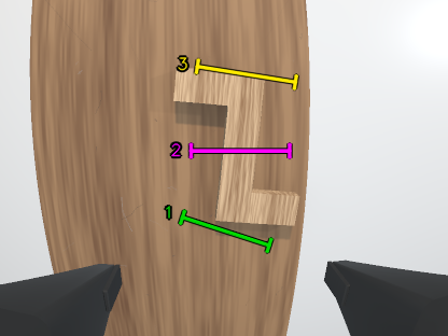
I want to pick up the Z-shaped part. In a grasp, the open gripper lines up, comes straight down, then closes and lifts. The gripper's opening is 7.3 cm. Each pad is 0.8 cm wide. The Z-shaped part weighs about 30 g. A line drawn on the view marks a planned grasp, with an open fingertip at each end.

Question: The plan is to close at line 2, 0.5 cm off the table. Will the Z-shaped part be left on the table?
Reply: No.
